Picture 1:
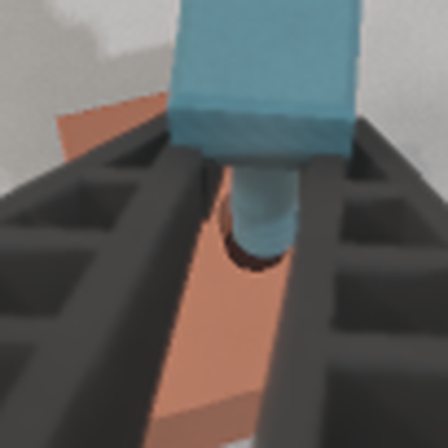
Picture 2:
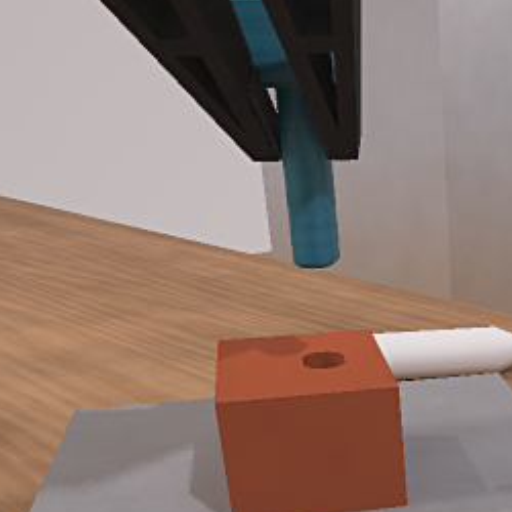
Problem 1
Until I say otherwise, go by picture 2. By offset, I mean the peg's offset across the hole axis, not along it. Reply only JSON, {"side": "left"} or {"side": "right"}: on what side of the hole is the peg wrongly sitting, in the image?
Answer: {"side": "right"}

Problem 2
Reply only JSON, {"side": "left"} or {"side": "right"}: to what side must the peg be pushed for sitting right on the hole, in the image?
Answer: {"side": "left"}

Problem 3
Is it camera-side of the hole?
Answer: Yes.
